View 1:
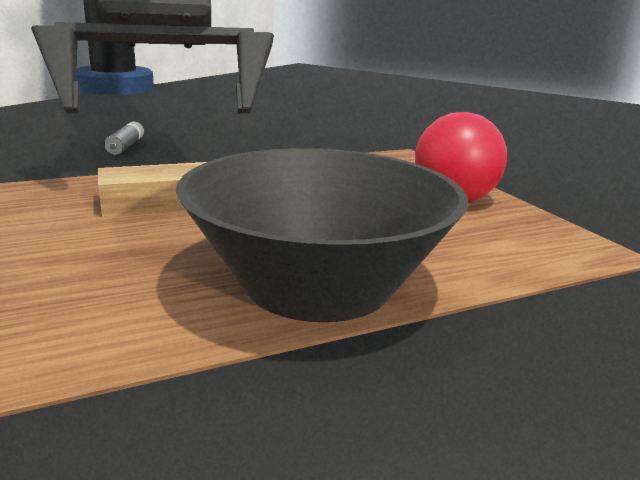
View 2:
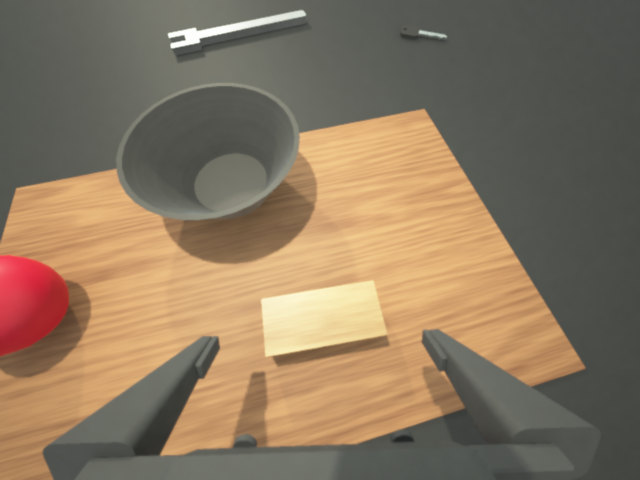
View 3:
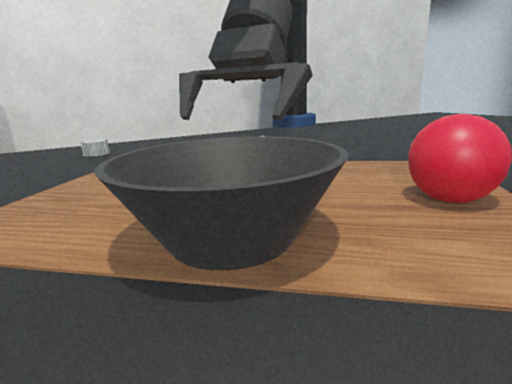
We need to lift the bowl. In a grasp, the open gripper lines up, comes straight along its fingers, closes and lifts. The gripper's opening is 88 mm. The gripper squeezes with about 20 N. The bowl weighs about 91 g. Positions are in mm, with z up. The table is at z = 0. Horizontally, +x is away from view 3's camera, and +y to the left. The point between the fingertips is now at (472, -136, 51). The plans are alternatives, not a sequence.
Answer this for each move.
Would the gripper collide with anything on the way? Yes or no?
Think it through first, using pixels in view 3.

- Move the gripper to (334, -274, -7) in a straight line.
Path of the gripper's tip: (227, 118) to (466, 238)
Height above the table: 51 mm to -7 mm
After 105 mm, a finger hits the ball at (412, 142).
Answer: Yes

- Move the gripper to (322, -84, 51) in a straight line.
Path of the gripper's tip: (227, 118) to (88, 152)
Height above the table: 51 mm to 51 mm
Nothing is in the way.
Answer: No

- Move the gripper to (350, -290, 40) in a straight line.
Path of the gripper's tip: (227, 118) to (492, 145)
Height above the table: 51 mm to 40 mm
After 107 mm, a finger hits the ball at (419, 132).
Answer: Yes

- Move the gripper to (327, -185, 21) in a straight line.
Path of the gripper's tip: (227, 118) to (305, 200)
Height above the table: 51 mm to 21 mm
After 117 mm, a finger hits the bowl at (211, 162).
Answer: Yes
